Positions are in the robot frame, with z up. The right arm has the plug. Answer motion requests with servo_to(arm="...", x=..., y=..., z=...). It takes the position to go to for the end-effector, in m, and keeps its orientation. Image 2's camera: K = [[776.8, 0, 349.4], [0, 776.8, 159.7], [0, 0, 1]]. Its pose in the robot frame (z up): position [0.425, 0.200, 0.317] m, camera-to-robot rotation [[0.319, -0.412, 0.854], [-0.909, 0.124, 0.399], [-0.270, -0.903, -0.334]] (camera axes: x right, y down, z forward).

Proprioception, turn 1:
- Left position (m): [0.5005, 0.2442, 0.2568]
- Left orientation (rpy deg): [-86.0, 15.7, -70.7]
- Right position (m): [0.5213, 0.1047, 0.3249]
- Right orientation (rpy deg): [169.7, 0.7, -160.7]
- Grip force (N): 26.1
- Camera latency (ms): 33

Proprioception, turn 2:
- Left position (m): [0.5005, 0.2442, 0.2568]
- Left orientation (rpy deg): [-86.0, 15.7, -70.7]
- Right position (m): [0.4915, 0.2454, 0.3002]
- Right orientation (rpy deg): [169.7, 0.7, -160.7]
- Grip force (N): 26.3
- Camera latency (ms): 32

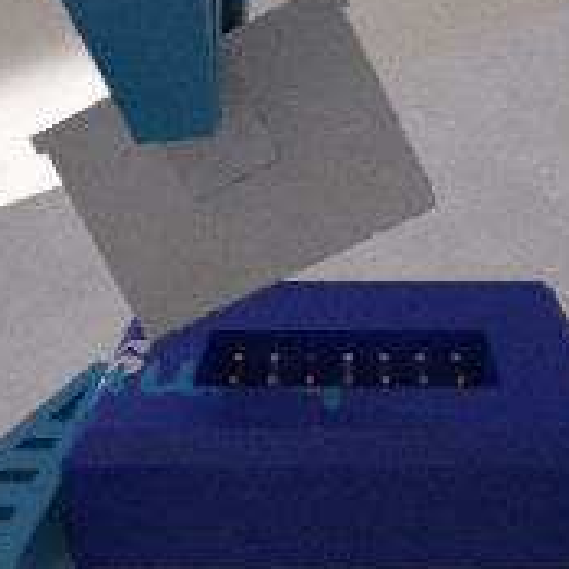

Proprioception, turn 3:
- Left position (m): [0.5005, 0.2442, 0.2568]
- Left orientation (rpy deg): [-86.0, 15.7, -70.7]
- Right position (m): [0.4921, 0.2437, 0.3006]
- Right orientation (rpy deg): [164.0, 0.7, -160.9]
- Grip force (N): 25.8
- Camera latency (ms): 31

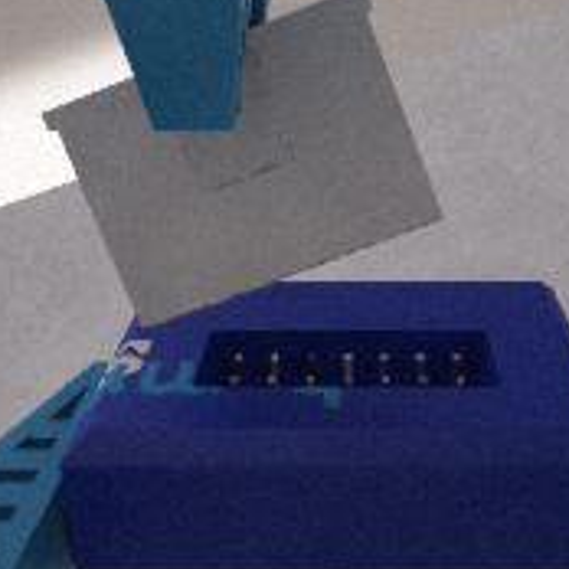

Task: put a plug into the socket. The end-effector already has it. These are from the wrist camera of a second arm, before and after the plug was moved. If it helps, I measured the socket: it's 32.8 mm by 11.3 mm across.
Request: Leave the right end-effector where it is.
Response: servo_to(arm="right", x=0.4921, y=0.2437, z=0.3006)
